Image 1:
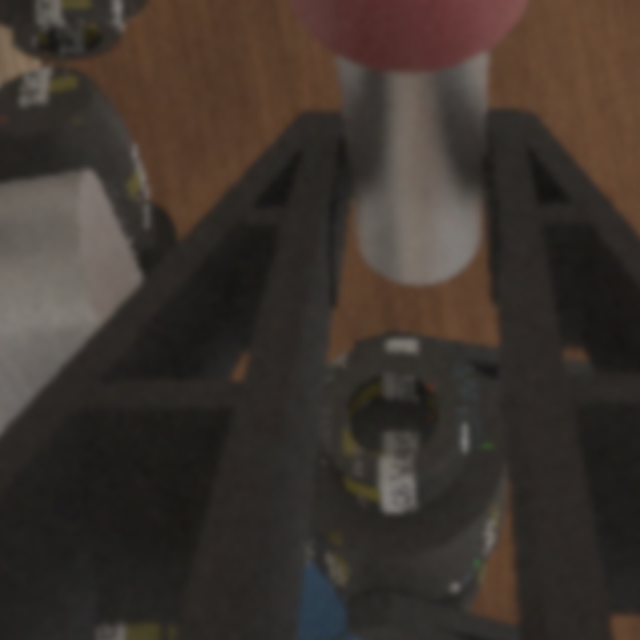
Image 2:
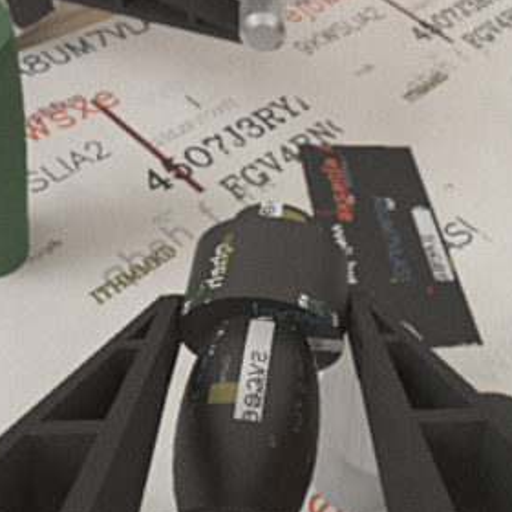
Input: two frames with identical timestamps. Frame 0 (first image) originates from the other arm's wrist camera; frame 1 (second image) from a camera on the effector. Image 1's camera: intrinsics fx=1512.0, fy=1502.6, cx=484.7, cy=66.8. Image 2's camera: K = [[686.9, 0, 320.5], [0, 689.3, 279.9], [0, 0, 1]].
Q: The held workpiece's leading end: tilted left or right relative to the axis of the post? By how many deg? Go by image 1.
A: left, 1°
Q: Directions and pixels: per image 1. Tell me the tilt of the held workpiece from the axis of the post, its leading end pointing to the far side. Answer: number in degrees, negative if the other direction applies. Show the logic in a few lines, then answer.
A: Leading end at (392, 415)
50 mm back along its center line: (407, 549)
If it were straight, that would be at (401, 513)
The difference has a component of 37.2 px to the near side
At about 5.88 px/mm, that's 37.2 / 5.88 = 6.3 mm
Its back end leans asin(6.3 / 50) = 7° that way, so its leading end points to the far side
Answer: 7
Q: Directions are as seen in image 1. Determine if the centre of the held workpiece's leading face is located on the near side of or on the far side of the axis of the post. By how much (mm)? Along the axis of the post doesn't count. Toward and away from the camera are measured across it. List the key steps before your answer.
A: Image 1: leading end at (392, 415), post at (419, 236)
Image 2: leading end at (276, 231), post at (263, 38)
Let g be the gap along the axis, d the offset away from image 1's camera, and s the offset to the right in image 1
s ≈ -4.7 mm
In image 1 it looks 25.5 mm out along the axis: 0.44 g - 0.9 d - 0.03 s = 25.5
In image 2 it looks 42.5 mm out along the axis: 0.6 g + 0.04 d - 0.8 s = 42.5
Solving: g = 64.3 mm, d = 3.3 mm
Answer: far side, 3.3 mm
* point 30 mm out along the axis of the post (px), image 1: (422, 342)
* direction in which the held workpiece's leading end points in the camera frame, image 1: [0.00, -0.64, -0.77]
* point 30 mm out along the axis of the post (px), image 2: (263, 113)
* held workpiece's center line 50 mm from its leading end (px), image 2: (247, 434)
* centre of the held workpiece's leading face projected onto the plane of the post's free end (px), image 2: (273, 52)
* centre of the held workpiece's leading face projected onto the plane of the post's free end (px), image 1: (373, 214)
